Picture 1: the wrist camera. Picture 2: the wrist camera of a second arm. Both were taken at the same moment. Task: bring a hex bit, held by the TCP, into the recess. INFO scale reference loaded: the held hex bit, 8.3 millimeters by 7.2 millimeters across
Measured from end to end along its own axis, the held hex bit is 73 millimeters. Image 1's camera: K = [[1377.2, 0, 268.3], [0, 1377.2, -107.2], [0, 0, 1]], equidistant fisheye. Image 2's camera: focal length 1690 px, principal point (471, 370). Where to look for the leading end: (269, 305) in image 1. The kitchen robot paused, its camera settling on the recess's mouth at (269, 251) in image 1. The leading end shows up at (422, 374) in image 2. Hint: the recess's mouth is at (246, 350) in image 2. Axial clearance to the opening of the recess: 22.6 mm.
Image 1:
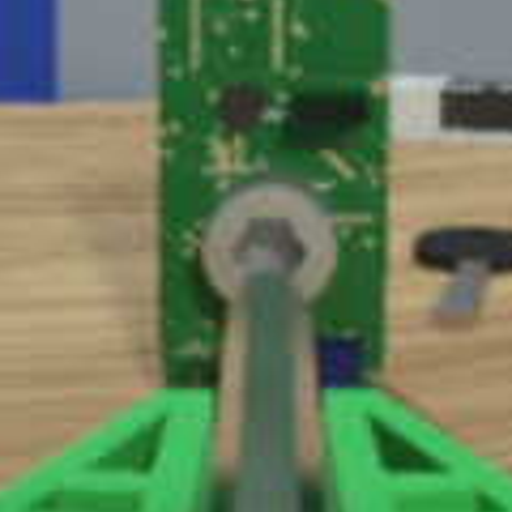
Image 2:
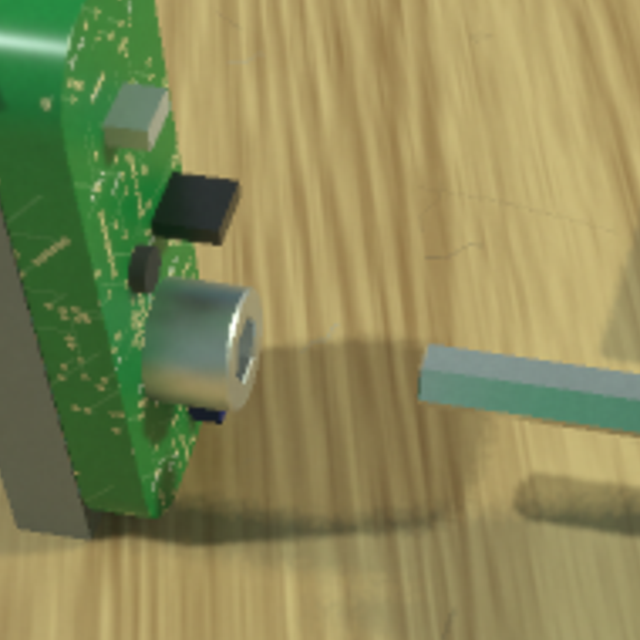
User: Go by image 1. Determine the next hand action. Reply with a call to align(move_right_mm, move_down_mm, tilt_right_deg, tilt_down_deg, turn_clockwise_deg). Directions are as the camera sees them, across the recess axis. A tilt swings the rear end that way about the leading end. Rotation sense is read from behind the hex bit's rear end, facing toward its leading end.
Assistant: align(0.0, 0.1, 0, 0, 0)
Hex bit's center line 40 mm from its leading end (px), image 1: (267, 459)
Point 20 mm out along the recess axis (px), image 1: (269, 299)
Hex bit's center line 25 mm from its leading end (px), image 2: (621, 403)
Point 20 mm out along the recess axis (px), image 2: (401, 372)
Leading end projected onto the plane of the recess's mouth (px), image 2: (246, 349)
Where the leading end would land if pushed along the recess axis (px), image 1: (269, 250)
